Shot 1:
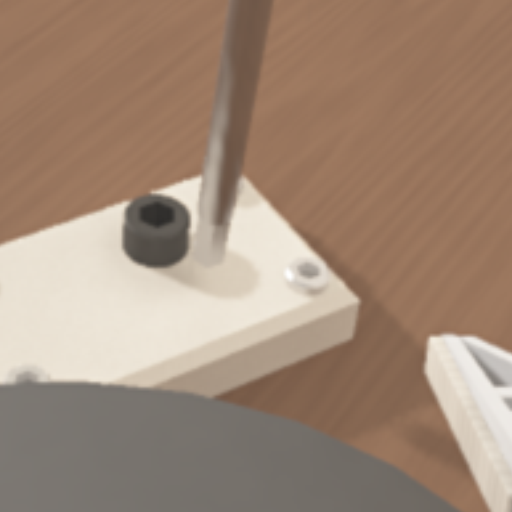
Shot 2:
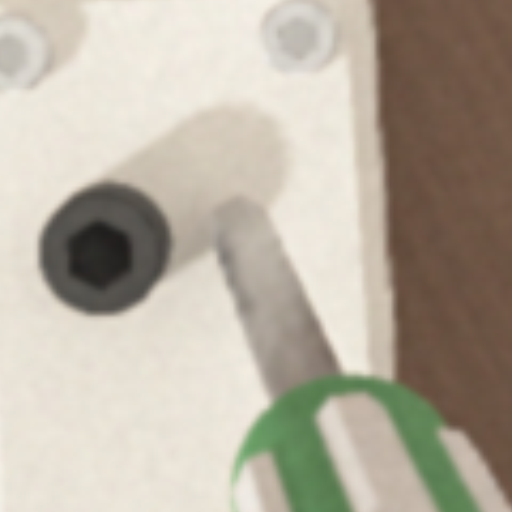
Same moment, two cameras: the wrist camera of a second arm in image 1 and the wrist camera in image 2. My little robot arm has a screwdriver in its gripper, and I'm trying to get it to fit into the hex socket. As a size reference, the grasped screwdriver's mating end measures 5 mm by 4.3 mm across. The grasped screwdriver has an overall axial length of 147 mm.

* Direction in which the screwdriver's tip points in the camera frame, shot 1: [-0.04, 0.67, 0.74]
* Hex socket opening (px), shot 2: (99,255)
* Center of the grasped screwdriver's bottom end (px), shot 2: (238,224)

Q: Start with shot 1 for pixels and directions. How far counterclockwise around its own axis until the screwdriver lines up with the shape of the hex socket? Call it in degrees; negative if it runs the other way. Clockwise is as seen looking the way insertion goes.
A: 5
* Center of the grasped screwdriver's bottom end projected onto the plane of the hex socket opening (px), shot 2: (239,223)
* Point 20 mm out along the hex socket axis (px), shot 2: (61,299)
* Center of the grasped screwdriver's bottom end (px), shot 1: (208,255)
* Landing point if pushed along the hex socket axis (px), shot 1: (208,257)
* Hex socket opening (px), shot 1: (157,214)

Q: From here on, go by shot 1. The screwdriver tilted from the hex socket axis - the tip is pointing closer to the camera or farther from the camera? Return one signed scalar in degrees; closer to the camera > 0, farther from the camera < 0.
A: -10

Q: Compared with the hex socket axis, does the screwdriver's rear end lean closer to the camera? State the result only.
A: Yes
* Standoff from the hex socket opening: 0.5 mm
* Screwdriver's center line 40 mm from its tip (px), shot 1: (242,52)
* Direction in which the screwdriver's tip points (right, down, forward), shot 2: [-0.17, -0.18, 0.97]
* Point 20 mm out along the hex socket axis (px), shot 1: (162,105)
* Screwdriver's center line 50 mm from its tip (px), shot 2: (302,378)

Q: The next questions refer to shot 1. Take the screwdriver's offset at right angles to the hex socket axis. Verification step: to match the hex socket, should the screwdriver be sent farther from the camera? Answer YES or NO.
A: YES

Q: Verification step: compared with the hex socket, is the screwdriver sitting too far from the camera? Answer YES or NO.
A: NO

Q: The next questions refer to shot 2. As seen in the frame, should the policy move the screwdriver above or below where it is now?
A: Below

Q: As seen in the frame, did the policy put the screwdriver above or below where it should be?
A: Above

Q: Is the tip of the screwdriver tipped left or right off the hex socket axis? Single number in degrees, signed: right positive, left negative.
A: -10

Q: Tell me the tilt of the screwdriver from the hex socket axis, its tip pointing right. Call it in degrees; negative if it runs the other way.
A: -10
